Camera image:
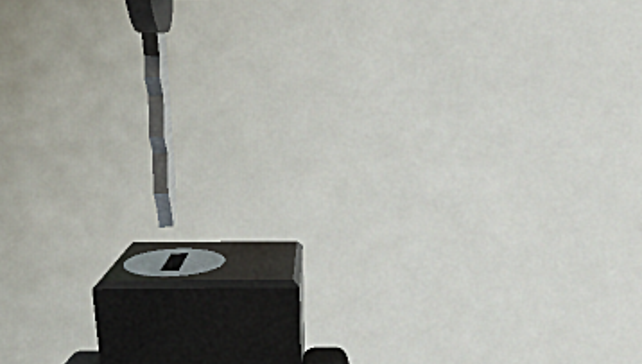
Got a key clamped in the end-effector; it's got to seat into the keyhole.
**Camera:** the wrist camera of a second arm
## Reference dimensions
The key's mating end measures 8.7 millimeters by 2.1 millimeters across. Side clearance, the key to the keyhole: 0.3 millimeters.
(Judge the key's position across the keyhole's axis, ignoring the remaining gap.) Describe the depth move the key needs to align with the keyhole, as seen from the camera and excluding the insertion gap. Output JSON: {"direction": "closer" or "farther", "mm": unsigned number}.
{"direction": "closer", "mm": 3.6}
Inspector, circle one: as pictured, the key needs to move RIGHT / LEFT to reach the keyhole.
Right
